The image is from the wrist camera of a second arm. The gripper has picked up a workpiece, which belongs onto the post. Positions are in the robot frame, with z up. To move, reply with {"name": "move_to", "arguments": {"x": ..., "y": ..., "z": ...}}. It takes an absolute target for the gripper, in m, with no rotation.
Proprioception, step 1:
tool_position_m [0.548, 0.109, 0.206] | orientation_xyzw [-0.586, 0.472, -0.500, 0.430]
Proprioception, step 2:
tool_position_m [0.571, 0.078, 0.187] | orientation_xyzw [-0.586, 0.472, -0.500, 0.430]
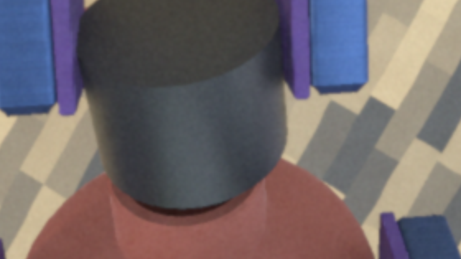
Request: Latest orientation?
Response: [-0.586, 0.472, -0.500, 0.430]
